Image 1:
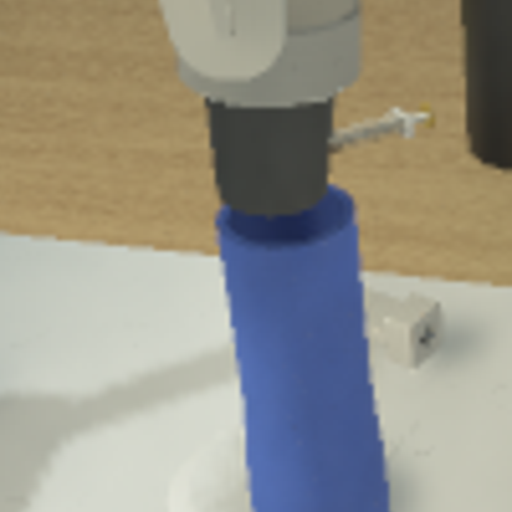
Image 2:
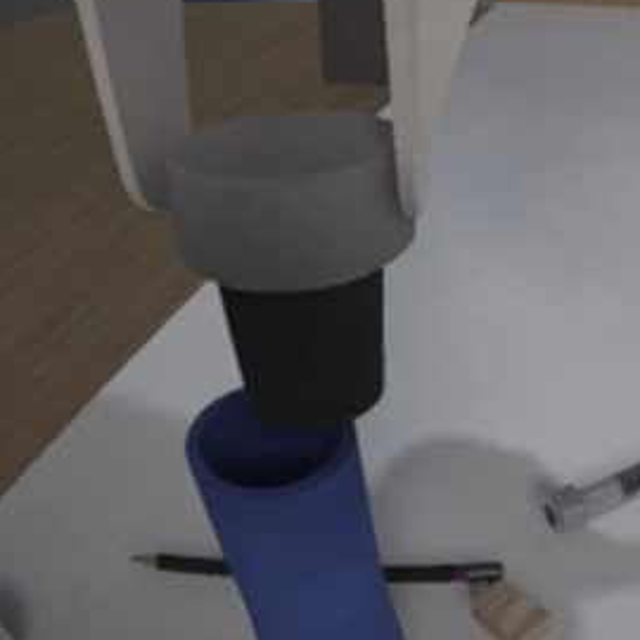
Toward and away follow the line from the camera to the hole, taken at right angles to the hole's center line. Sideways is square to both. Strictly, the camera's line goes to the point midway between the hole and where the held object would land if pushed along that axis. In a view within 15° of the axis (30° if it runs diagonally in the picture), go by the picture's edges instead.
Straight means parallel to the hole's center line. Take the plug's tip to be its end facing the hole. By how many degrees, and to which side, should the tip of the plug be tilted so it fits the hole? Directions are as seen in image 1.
5° to the right
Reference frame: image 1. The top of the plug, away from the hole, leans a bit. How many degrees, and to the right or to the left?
5° to the right
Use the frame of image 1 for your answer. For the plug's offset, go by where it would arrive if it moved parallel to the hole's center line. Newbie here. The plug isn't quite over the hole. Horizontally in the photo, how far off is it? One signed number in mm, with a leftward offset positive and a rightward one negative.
+2 mm
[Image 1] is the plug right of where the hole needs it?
no
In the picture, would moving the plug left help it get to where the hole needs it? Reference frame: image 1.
No
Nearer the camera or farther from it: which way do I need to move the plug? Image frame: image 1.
Farther from it.
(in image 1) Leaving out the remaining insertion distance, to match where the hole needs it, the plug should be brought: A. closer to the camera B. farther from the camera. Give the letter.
B
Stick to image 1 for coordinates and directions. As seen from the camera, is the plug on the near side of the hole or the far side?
near
